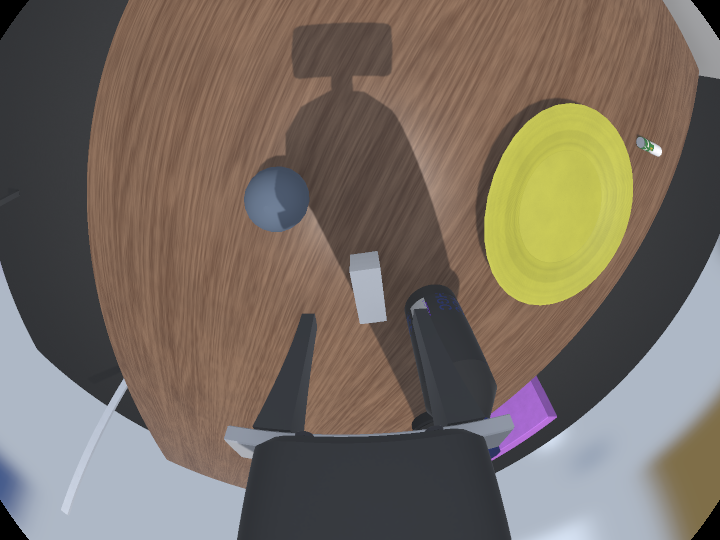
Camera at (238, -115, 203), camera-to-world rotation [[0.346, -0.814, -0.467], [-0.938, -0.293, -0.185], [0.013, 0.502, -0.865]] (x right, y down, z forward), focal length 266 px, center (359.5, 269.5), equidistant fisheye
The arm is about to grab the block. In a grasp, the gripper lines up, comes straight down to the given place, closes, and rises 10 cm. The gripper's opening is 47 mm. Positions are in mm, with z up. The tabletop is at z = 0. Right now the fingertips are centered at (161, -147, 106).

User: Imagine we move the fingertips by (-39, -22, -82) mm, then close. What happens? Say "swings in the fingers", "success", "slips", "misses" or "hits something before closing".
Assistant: success

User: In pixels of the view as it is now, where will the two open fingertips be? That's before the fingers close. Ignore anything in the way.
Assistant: (342, 295) and (398, 292)

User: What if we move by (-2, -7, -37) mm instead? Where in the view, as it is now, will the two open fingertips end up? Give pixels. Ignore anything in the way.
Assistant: (333, 284) and (410, 280)

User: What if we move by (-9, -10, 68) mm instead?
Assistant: (318, 467) and (452, 458)

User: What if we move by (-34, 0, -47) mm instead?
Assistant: (311, 310) and (379, 308)

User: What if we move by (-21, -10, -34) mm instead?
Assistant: (329, 313) and (402, 309)

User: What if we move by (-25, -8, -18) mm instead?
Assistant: (321, 333) and (400, 330)

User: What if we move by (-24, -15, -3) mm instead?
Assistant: (331, 353) and (416, 348)

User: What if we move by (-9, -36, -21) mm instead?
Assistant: (375, 323) and (451, 318)
